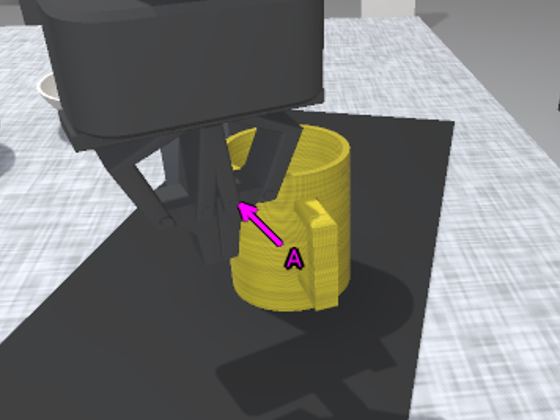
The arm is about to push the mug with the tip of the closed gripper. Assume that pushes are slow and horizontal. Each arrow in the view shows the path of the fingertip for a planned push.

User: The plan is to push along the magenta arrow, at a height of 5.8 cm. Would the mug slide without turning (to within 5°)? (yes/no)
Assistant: no
